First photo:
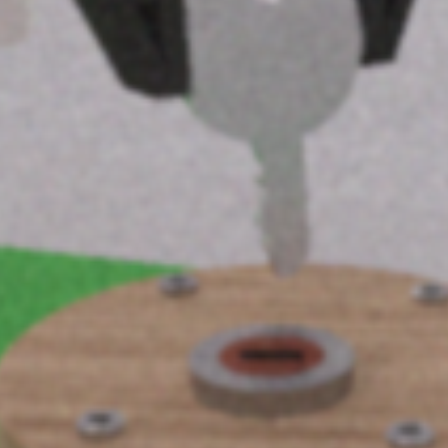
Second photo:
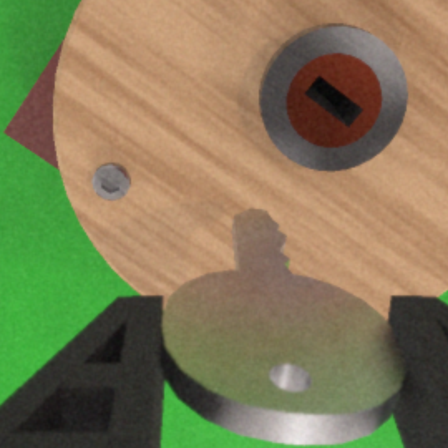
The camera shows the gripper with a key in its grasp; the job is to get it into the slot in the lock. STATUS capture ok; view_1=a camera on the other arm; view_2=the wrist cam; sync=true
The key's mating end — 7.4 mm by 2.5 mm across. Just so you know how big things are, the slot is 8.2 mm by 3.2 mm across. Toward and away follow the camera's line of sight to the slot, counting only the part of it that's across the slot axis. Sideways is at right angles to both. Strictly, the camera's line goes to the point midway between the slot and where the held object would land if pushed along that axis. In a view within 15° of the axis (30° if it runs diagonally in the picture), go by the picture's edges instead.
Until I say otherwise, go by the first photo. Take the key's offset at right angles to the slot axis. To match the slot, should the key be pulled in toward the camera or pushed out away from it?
Pulled in
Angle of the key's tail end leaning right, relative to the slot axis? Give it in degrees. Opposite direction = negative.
-3
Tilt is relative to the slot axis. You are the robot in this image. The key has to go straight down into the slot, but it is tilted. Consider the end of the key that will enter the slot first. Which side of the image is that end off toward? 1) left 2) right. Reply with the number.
2
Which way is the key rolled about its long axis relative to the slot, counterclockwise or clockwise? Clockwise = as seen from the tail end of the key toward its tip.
counterclockwise
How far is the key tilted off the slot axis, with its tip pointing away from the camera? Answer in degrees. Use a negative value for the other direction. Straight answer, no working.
-3
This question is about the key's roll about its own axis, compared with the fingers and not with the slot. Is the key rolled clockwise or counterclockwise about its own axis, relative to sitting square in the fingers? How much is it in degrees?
clockwise, 7°
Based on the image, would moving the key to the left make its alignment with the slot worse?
No
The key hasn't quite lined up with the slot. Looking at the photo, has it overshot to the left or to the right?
It has overshot to the right.
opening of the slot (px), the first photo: (271, 355)
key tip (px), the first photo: (283, 275)
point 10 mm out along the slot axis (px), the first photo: (270, 279)
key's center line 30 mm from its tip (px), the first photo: (267, 52)
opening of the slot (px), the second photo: (333, 101)
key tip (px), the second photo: (257, 216)
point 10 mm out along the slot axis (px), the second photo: (346, 118)
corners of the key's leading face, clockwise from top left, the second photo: (251, 208), (266, 209), (263, 225), (248, 223)
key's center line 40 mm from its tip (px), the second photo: (289, 402)
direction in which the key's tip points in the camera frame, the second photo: [0.00, -0.42, 0.91]
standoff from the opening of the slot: 3.1 mm
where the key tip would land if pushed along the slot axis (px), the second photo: (256, 209)
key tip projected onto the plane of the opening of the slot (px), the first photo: (284, 297)
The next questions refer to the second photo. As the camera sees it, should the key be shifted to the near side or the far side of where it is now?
the near side
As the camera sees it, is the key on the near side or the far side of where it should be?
the far side
